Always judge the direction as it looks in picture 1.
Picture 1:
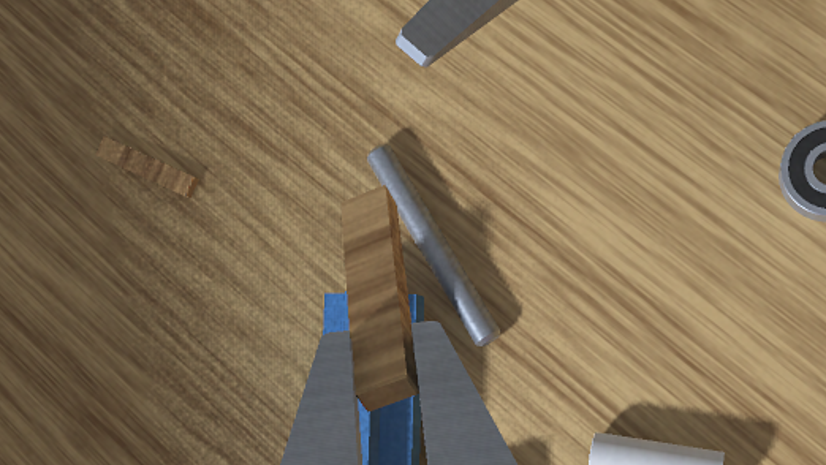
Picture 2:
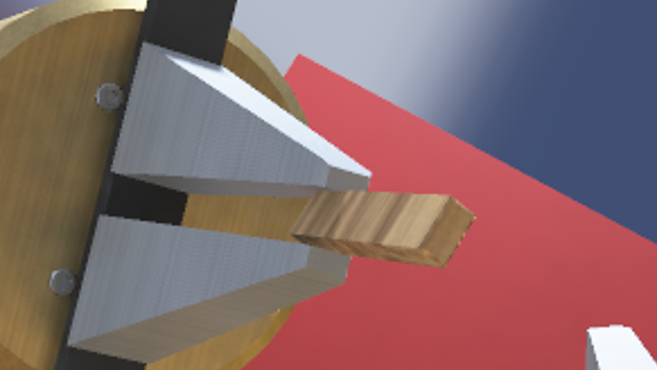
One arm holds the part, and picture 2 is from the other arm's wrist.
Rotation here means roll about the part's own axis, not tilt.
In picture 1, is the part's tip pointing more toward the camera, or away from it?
away
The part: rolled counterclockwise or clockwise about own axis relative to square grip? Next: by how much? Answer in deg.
counterclockwise, 20 degrees
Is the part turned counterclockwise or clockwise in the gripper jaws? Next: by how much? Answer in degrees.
counterclockwise, 20 degrees
